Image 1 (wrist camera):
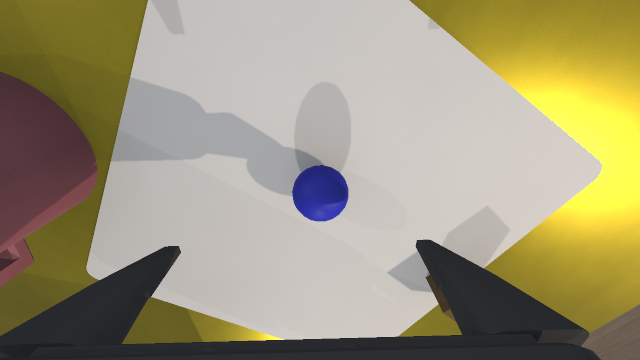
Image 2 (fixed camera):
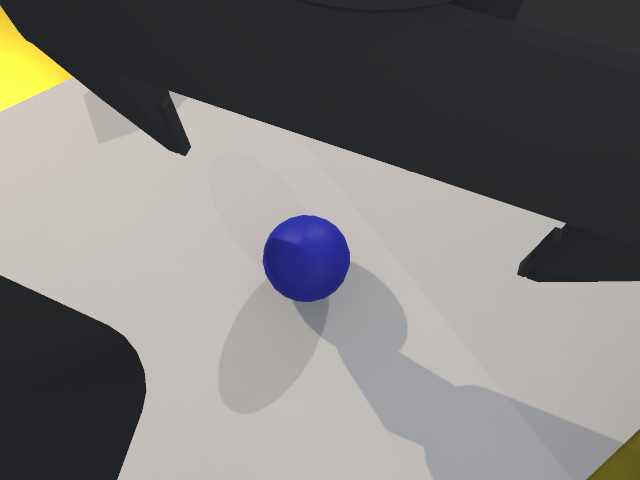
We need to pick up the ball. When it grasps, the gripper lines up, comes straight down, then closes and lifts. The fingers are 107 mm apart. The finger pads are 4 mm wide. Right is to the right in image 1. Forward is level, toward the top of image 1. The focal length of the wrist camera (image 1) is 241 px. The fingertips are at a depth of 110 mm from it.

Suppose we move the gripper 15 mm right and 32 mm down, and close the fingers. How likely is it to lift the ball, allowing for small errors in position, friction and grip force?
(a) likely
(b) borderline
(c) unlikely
b
